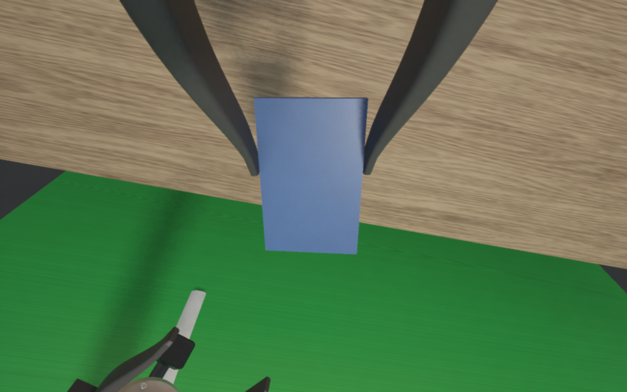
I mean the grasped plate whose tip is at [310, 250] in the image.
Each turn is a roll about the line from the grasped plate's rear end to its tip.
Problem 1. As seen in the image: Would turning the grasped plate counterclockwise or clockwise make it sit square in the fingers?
counterclockwise

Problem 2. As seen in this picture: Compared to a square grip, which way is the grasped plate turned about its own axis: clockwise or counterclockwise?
clockwise

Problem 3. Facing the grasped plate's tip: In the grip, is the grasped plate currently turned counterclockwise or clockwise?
counterclockwise
